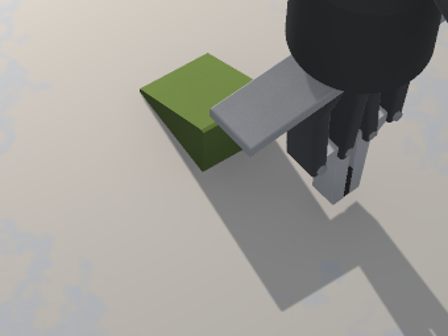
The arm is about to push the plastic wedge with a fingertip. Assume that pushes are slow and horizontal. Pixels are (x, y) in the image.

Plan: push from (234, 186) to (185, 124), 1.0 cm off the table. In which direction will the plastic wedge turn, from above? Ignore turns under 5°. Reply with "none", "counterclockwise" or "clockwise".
clockwise
